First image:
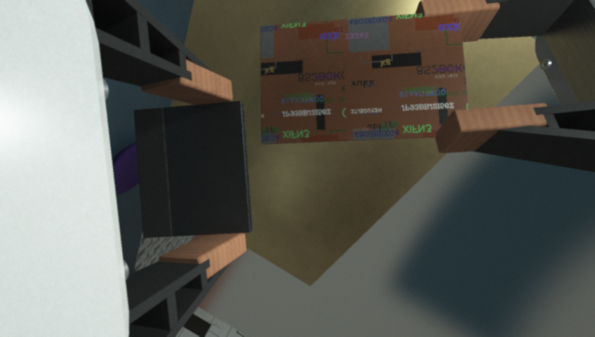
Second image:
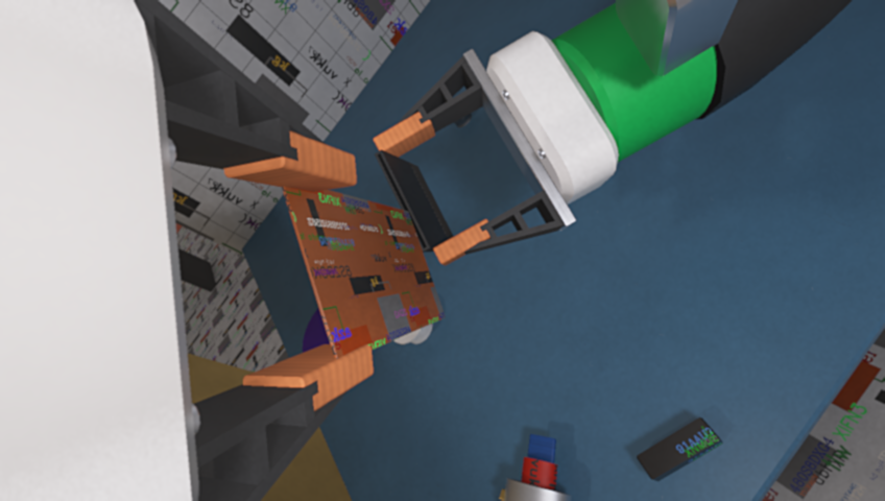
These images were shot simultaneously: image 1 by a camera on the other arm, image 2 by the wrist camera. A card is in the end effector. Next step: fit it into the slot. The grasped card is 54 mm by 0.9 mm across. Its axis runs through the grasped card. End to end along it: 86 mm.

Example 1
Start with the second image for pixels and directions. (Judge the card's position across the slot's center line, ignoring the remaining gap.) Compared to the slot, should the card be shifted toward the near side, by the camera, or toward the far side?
Toward the far side, 19.1 mm.

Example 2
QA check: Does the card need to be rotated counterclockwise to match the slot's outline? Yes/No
Yes

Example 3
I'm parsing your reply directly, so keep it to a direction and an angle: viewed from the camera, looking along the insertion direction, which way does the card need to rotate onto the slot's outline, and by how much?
counterclockwise 7°

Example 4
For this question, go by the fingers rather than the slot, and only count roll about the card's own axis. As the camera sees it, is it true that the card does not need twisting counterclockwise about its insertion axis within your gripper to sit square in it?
Yes

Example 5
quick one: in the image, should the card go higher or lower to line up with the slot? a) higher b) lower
a

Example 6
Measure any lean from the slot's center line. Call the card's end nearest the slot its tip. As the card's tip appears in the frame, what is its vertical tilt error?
Tip tilted down
